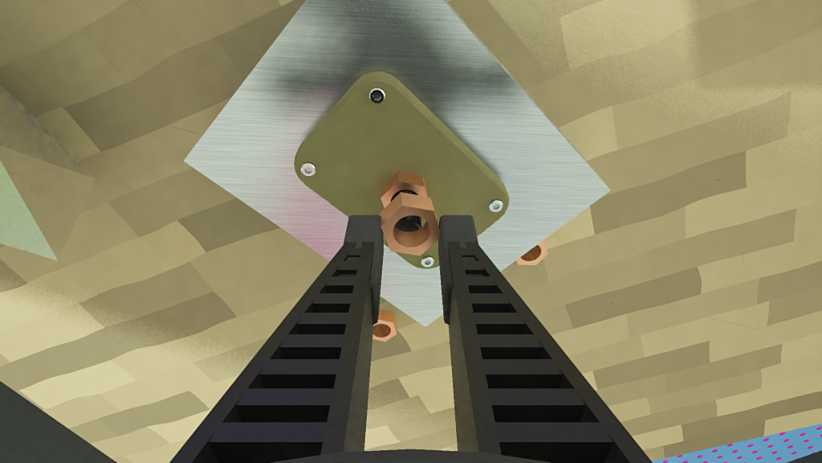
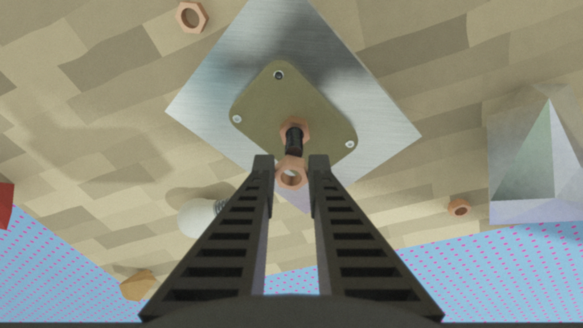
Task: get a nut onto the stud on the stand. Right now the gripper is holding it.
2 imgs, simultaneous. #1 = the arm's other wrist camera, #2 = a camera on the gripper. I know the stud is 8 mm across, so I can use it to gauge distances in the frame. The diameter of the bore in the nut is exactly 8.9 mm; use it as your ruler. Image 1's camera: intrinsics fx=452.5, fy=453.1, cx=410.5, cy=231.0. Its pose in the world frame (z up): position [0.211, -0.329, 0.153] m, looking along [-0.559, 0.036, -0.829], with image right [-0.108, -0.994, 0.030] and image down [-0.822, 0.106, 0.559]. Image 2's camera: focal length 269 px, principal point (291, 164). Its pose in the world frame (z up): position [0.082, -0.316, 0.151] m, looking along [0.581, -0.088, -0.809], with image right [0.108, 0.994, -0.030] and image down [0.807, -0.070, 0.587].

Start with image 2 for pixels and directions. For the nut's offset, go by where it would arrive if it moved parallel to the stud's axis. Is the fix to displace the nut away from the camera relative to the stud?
No
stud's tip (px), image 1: (407, 233)
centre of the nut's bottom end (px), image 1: (409, 216)
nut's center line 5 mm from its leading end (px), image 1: (411, 227)
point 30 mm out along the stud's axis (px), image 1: (410, 316)
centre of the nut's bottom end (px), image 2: (292, 167)
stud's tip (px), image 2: (293, 153)
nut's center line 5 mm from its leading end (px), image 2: (291, 175)
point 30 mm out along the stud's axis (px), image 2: (291, 204)
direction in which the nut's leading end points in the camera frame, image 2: [0.08, -0.61, 0.79]
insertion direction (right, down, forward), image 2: [0.03, -0.59, 0.81]
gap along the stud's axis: 0.17 cm
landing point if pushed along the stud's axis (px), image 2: (292, 165)
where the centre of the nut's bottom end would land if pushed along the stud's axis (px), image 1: (409, 213)
